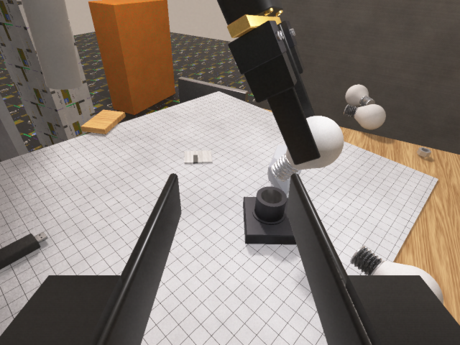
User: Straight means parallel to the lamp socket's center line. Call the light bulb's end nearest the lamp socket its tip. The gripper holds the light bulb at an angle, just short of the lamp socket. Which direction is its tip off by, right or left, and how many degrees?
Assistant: Left, 34 degrees

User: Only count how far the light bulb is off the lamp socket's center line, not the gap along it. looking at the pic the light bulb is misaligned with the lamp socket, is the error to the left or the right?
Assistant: to the right

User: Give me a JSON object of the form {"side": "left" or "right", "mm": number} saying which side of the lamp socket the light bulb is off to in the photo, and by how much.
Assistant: {"side": "right", "mm": 2.2}
